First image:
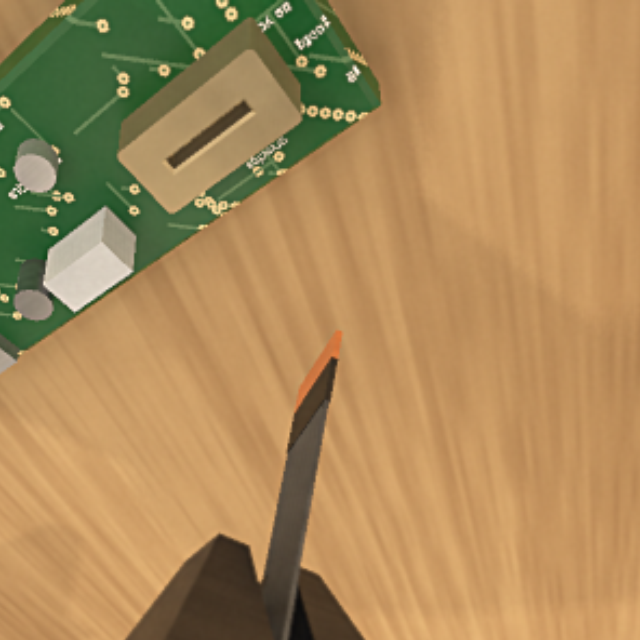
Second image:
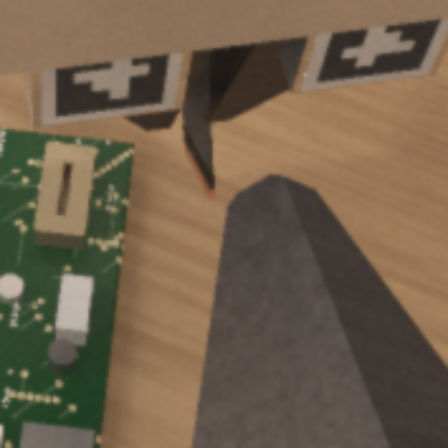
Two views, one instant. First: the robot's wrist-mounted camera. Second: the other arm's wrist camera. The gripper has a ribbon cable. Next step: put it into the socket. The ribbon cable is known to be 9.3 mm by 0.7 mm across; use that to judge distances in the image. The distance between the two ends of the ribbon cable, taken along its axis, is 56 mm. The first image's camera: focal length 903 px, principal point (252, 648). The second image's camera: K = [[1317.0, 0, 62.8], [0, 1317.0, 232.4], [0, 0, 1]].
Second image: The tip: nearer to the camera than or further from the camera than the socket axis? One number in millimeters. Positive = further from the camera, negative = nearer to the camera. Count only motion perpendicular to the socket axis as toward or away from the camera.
-1.3
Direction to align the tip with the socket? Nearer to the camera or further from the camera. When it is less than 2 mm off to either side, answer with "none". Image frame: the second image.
none
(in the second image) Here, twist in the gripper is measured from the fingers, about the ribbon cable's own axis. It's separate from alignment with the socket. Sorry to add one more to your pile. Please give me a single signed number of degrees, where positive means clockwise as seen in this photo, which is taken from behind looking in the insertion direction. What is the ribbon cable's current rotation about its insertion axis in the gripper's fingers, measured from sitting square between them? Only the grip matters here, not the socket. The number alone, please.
-15
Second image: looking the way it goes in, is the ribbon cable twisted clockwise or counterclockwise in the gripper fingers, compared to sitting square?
counterclockwise
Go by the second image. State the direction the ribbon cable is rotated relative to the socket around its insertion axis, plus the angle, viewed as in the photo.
counterclockwise, 31°
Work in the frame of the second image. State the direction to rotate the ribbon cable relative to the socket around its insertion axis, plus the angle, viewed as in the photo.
clockwise, 31°
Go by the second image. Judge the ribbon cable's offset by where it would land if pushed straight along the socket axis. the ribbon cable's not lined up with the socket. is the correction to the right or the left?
to the left
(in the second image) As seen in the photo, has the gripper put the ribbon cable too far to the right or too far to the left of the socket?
It has put it too far to the right.
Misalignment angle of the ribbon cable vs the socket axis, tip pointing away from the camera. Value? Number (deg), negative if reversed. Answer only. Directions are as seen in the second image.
7
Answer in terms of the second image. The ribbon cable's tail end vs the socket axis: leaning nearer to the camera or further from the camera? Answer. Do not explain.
Nearer
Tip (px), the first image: (320, 360)
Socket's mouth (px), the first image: (207, 138)
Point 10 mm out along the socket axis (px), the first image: (205, 206)
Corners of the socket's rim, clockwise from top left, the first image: (165, 162), (244, 102), (252, 112), (174, 171)
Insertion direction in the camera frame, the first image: [0.00, -0.88, 0.47]
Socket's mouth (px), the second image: (65, 187)
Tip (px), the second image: (200, 175)
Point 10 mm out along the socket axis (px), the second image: (66, 156)
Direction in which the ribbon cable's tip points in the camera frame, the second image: [0.12, 0.37, 0.92]
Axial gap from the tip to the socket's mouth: 11.2 mm
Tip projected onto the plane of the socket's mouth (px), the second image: (192, 210)
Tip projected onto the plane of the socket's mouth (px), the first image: (316, 288)
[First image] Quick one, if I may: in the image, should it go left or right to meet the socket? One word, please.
left
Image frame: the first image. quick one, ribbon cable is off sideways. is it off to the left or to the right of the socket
to the right
